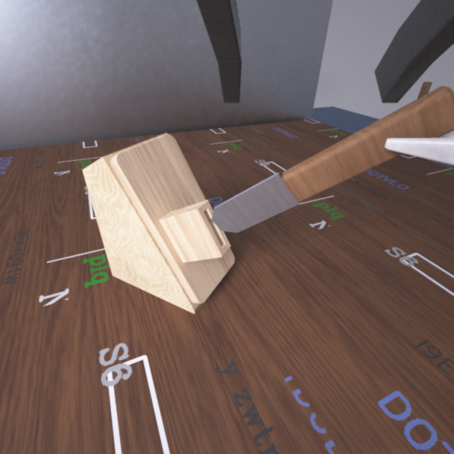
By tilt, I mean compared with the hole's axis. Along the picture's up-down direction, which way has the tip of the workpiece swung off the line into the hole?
Downward

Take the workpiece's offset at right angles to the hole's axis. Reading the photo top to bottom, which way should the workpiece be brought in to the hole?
Toward the bottom

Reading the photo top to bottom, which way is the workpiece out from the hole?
Toward the top

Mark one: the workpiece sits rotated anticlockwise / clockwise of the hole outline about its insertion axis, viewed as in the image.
anticlockwise

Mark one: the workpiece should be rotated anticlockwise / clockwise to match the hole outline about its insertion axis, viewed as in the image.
clockwise

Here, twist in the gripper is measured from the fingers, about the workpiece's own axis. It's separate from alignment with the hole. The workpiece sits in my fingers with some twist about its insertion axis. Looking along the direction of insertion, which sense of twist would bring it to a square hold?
Clockwise

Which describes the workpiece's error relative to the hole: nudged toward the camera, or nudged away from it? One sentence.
It's nudged away from the camera.

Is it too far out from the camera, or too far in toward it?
Too far out from the camera, 1.8 mm.

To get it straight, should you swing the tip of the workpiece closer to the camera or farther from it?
farther

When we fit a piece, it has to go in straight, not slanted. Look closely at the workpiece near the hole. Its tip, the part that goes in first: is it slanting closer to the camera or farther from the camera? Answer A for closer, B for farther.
A
